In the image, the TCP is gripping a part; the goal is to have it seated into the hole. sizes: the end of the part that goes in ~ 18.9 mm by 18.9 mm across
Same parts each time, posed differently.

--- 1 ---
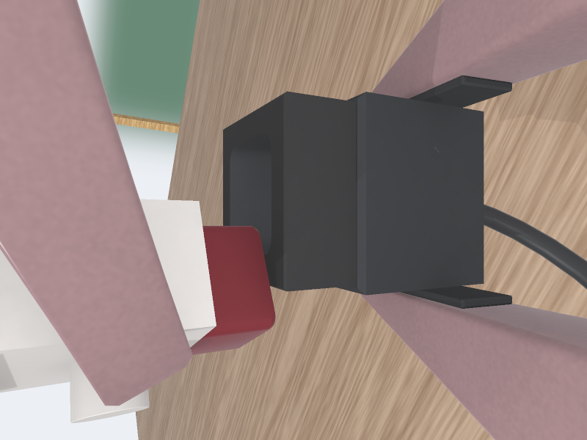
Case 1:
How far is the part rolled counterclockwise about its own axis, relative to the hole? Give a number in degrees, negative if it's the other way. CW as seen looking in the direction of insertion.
26
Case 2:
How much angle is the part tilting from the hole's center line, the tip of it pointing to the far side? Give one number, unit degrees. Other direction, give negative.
2
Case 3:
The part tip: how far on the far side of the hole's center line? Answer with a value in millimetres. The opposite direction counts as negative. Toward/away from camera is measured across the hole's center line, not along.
0
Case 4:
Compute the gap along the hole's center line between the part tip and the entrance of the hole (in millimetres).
1 mm

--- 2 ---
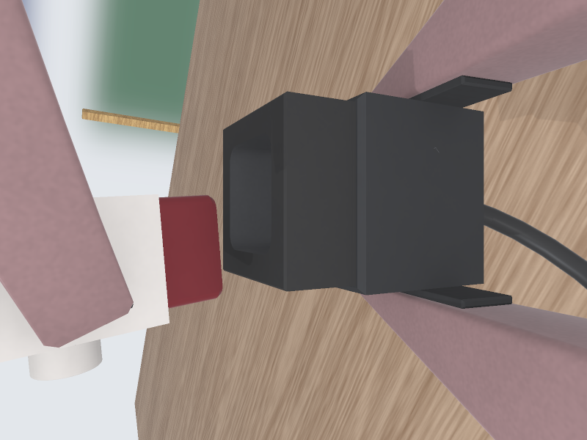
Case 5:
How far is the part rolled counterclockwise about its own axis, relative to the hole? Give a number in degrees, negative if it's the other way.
0
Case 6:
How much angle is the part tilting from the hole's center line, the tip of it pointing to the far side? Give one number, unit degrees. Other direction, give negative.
9
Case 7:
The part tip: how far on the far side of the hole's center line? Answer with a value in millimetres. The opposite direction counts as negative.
6
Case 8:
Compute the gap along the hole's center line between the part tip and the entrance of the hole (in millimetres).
8 mm

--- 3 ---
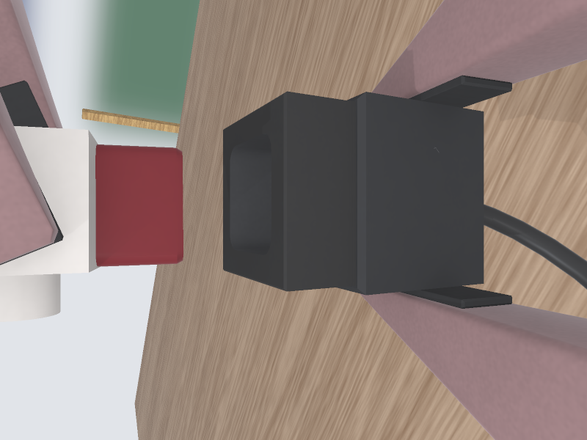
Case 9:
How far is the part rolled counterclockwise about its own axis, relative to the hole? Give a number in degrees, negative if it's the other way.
2
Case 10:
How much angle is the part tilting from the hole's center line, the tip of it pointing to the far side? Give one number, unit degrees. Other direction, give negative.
-10
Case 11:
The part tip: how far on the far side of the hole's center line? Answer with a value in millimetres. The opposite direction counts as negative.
0
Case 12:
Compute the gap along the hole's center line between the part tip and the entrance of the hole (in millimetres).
13 mm

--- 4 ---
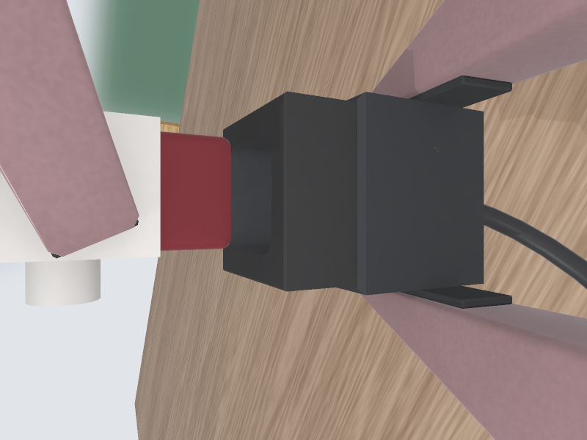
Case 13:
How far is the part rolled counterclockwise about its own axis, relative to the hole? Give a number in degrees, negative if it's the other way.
0
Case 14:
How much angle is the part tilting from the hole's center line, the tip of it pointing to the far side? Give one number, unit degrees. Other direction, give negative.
0
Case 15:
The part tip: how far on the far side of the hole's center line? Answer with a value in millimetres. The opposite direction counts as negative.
0
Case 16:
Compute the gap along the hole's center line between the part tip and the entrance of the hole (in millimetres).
7 mm

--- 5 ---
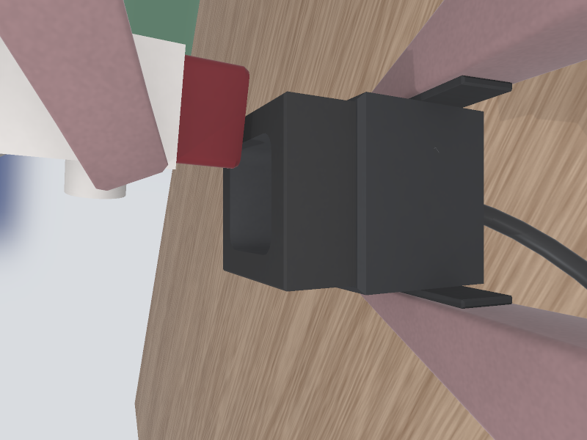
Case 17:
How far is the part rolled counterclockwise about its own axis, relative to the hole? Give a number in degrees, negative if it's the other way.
-13
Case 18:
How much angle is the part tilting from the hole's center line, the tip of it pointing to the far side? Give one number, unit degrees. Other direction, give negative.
-4
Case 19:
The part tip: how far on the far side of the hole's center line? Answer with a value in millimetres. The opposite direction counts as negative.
9
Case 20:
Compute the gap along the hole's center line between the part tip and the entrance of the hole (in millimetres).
1 mm

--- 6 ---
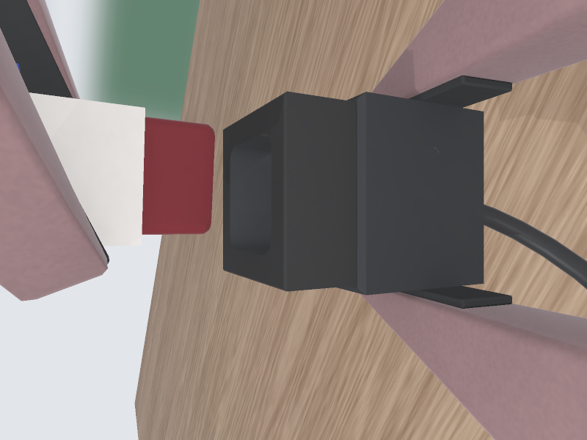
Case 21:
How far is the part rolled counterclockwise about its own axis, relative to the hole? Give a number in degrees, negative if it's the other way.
-6
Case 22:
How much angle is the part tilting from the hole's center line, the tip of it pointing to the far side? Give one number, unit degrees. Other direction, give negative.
3
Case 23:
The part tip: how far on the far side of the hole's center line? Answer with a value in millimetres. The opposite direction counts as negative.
3
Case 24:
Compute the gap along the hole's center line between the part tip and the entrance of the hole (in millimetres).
9 mm

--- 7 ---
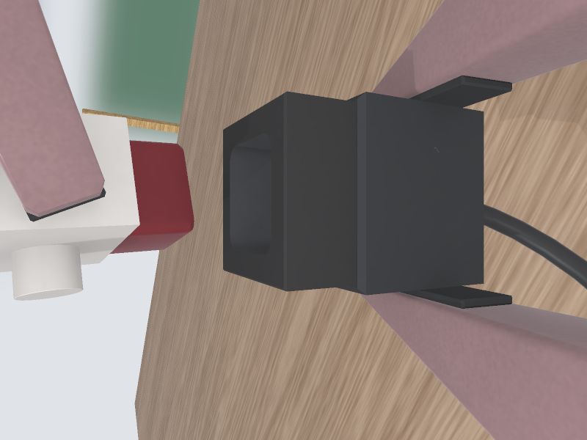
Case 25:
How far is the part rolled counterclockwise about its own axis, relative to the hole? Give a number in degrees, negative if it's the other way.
16
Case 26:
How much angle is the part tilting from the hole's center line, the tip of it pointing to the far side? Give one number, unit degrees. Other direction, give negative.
9
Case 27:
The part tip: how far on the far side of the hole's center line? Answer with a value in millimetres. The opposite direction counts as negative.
17
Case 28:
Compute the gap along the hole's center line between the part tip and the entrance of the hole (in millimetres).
11 mm

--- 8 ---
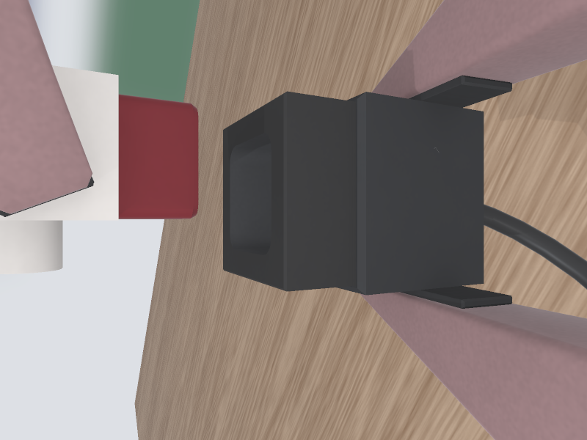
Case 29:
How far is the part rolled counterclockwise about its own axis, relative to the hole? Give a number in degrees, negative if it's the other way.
0
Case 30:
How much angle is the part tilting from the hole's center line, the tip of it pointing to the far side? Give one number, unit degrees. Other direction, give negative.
1
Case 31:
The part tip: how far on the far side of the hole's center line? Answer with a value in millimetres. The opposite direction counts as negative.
1
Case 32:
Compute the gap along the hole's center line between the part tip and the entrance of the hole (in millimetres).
12 mm
